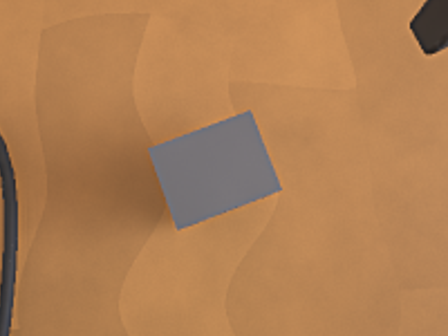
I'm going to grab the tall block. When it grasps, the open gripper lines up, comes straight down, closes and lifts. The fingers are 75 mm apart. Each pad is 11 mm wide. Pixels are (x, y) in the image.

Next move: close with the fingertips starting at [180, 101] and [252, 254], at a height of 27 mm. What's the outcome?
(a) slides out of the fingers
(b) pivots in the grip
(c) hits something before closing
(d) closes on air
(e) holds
e
